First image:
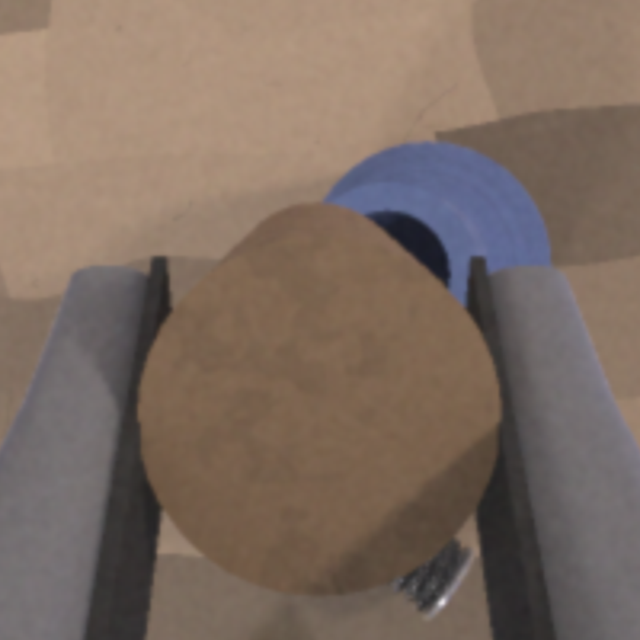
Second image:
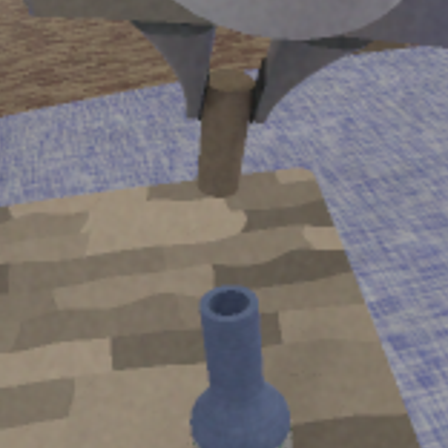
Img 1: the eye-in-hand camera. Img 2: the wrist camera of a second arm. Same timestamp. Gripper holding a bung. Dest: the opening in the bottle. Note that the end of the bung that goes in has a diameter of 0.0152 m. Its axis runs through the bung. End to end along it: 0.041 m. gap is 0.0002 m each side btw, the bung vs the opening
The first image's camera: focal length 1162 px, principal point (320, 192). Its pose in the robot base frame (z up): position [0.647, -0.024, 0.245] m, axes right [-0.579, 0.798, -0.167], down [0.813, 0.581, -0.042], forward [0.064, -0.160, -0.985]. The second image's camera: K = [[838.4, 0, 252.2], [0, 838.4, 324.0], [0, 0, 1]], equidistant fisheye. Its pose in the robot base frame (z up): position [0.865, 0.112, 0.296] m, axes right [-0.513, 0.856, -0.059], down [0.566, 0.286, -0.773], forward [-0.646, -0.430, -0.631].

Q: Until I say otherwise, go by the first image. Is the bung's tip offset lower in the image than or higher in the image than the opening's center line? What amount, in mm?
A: 0 mm

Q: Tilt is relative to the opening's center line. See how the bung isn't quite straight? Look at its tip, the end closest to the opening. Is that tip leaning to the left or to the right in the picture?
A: Left

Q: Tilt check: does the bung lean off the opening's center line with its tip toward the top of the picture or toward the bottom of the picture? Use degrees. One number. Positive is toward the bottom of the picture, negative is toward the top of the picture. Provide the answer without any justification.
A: -5
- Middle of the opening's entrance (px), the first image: (387, 273)
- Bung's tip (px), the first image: (316, 291)
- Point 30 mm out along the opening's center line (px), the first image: (353, 282)
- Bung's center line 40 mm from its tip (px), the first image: (319, 412)
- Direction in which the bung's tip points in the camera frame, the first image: [-0.01, -0.05, 1.00]
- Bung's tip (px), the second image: (217, 185)
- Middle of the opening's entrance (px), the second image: (228, 302)
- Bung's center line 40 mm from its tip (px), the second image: (229, 83)
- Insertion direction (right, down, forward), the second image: [0.06, 0.77, 0.63]
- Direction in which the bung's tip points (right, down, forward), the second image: [-0.12, 0.72, 0.69]
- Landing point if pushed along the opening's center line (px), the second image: (228, 302)
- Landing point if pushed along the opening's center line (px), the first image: (387, 273)
